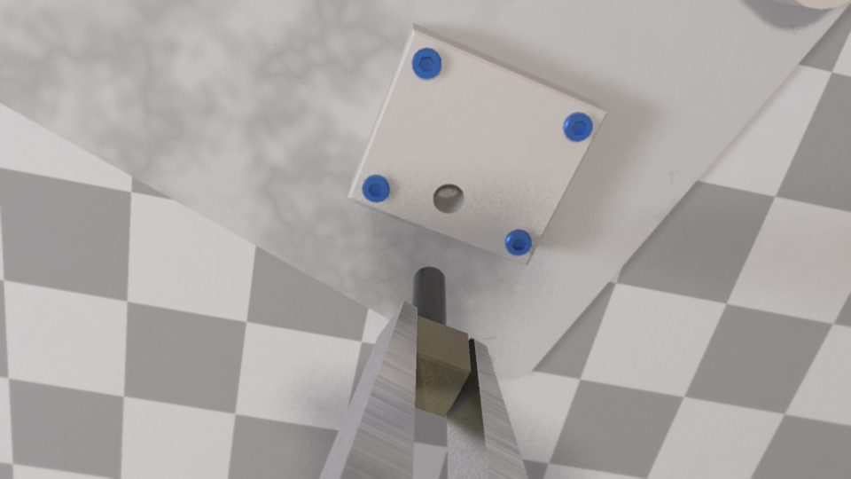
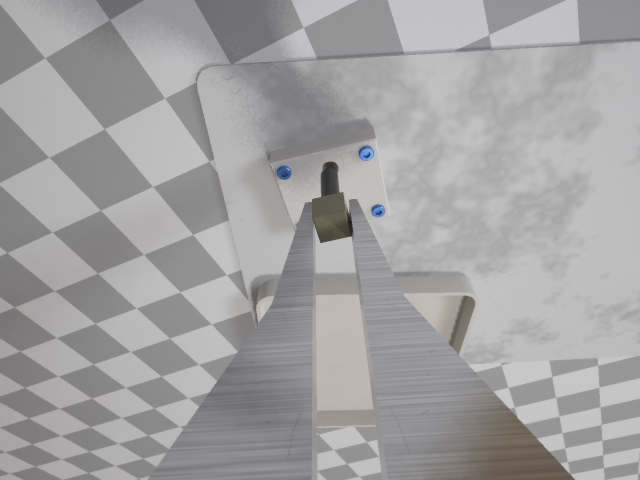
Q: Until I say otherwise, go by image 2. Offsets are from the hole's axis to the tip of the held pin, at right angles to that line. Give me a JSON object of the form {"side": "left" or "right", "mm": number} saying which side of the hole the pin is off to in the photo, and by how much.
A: {"side": "left", "mm": 0.6}

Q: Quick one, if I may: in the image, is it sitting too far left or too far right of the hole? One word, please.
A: left

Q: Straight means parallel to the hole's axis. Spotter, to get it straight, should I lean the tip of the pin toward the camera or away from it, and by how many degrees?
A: Toward the camera, 3°

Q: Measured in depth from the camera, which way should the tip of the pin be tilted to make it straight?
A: Toward the camera

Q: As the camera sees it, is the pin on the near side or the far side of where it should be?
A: the near side
